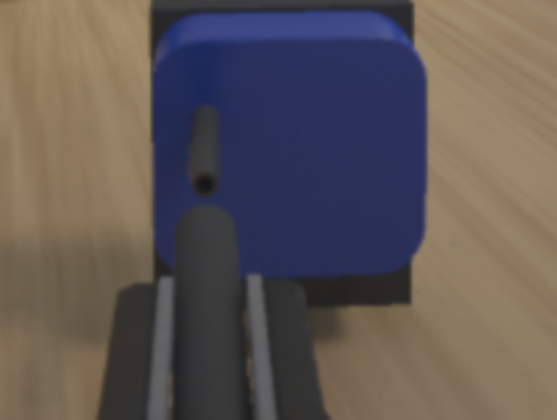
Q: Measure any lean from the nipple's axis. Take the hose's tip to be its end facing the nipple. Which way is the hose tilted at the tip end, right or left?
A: Left
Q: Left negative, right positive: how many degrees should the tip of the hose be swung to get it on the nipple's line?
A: 2°
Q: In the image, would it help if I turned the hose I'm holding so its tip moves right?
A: Yes
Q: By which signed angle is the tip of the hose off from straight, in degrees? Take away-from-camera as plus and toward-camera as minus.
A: -4°
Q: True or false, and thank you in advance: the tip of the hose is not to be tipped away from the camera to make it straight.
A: False
